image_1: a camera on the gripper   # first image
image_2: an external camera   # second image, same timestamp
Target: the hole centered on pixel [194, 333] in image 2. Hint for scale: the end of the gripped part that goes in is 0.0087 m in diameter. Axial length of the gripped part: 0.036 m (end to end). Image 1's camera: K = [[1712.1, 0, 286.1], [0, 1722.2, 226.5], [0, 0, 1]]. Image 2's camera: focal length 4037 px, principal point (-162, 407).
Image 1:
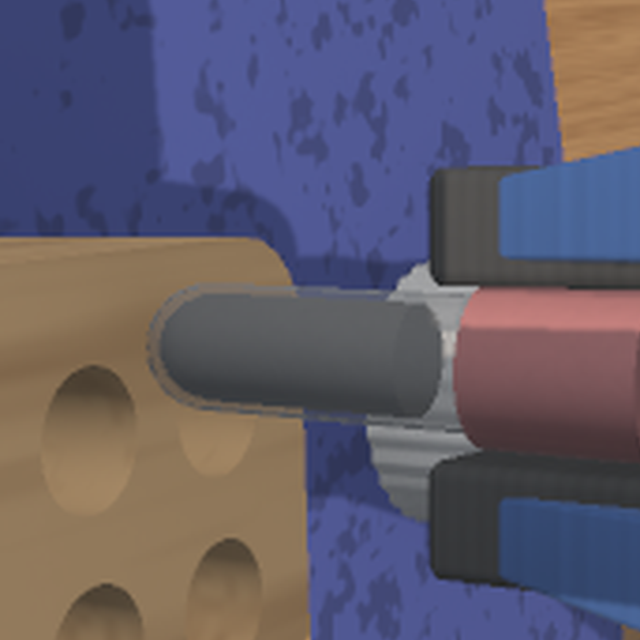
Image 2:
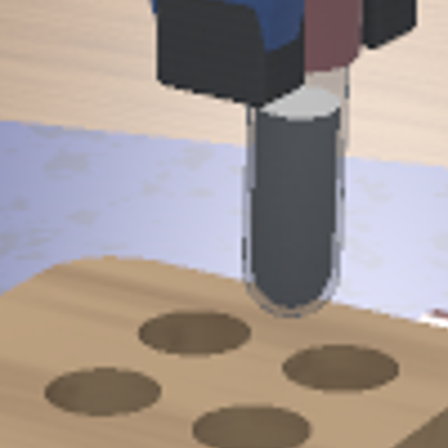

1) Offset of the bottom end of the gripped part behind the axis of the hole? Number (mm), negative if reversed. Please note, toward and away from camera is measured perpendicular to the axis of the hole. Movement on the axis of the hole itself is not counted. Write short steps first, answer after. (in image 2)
Image 2: tip at (289, 312), hole at (194, 333)
Image 1: tip at (158, 343), hole at (91, 440)
Let g be the gap along the axis, d the offset away from image 2's camera, and s the offset to the right in image 2
s ≈ 8.4 mm
In image 2 it looks 1.8 mm out along the axis: 0.92 g + 0.4 d - 0.01 s = 1.8
In image 1 it looks 4.0 mm out along the axis: 0.77 g - 0.44 d + 0.46 s = 4.0
Solving: g = 1.2 mm, d = 1.9 mm
So: 1.9

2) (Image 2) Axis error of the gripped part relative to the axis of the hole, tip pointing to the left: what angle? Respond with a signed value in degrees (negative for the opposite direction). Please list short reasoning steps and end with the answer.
Tip at (289, 312)
20 mm back along its center line: (297, 103)
If it were straight, that would be at (291, 99)
The difference has a component of 6.2 px to the right
At about 11.62 px/mm, that's 6.2 / 11.62 = 0.5 mm
Its tail end leans asin(0.5 / 20) = 1° that way, so its tip points to the left
So: 1
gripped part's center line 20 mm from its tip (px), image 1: (416, 360)
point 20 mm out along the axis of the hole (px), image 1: (345, 463)
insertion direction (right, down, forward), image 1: [-0.84, 0.00, 0.55]
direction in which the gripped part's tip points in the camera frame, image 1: [-0.86, -0.02, 0.51]
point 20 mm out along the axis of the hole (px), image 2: (193, 121)
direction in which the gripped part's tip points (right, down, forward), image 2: [0.02, 0.89, 0.45]
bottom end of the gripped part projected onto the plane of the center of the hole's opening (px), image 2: (289, 324)
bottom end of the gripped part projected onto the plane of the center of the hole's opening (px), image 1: (144, 342)

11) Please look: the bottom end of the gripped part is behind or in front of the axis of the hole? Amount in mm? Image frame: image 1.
5.1 mm behind

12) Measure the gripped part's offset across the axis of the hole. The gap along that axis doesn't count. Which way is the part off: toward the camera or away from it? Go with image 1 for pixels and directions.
Away from the camera, 5.1 mm.
